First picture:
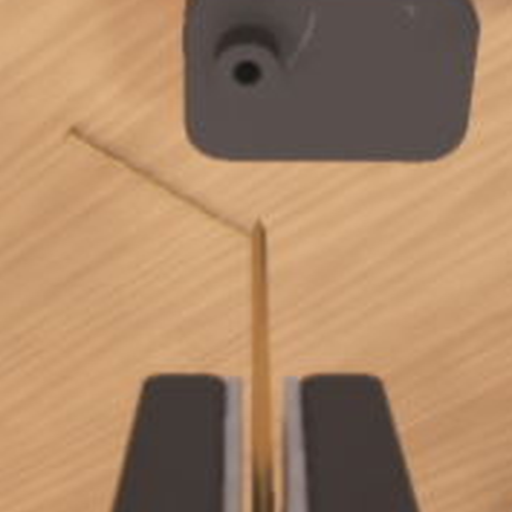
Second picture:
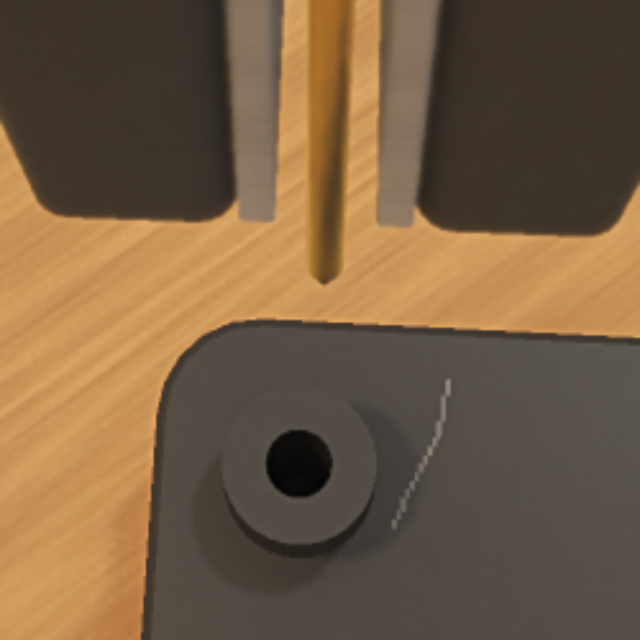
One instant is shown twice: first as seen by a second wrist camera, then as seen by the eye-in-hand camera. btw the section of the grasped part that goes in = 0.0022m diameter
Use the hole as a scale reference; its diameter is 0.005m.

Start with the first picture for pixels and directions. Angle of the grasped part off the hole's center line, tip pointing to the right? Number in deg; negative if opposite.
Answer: 0
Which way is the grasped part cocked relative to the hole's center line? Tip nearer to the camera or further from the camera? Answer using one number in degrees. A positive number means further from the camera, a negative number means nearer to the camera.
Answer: 6
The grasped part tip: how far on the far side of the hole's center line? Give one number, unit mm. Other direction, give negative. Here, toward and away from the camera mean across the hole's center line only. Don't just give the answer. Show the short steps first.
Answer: Tip at (258, 219), hole at (247, 73)
Gap along the axis ≈ 44.0 mm
Pushed straight in, it lands at (255, 59)
Its miss has a component of 14.1 px nearer to the camera
Scale that way ≈ 4.97 px/mm
Offset = 14.1 / 4.97 = 2.8 mm
Answer: -2.8
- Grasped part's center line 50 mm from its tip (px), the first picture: (262, 495)
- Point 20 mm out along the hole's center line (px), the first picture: (247, 138)
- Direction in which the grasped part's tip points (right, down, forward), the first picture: [0.00, -0.40, 0.92]
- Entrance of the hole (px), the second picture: (299, 463)
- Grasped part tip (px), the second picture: (324, 282)
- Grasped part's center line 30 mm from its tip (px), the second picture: (330, 73)
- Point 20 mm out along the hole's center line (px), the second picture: (298, 410)
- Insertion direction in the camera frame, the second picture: [0.02, 0.45, 0.89]
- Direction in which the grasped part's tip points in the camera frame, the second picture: [0.02, 0.54, 0.84]
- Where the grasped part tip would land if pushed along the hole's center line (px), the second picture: (319, 425)
